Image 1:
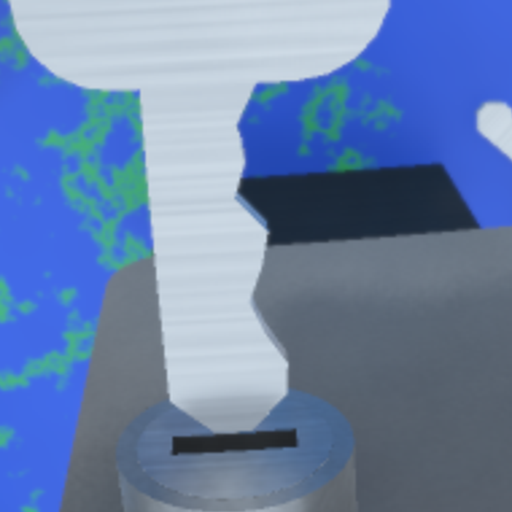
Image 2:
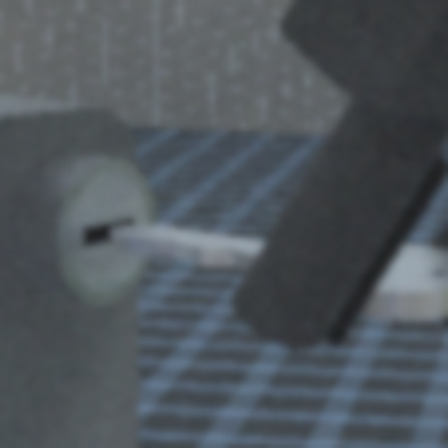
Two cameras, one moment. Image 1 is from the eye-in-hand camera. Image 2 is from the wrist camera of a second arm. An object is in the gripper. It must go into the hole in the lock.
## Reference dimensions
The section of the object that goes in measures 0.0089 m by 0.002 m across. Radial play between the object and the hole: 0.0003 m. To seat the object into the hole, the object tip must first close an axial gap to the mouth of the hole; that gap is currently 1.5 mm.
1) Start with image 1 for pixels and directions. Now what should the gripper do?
It's lined up and straight, so guide it straight in.

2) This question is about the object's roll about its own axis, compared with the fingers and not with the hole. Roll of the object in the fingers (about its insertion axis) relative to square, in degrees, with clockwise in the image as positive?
-7°

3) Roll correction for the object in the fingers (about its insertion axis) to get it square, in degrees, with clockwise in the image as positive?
7°

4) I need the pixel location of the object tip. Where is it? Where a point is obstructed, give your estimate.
(233, 425)

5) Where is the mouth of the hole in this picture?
(234, 442)

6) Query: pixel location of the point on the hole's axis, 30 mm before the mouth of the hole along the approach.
(202, 59)

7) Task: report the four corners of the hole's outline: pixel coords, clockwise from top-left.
(172, 437), (295, 429), (298, 447), (171, 455)

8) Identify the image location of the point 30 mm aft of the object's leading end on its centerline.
(203, 37)

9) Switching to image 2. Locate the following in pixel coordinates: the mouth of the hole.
(108, 232)

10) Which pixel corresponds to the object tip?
(117, 235)

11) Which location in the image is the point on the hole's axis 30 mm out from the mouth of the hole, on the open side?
(306, 263)

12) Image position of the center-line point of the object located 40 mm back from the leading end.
(387, 278)

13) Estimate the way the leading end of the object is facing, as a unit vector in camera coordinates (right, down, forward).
[-0.84, -0.16, 0.52]

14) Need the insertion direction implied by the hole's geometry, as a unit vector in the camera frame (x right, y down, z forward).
[-0.84, -0.16, 0.52]

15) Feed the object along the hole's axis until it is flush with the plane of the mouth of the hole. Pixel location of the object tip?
(108, 234)

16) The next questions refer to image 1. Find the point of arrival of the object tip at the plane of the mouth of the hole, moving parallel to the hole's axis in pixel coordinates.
(234, 440)
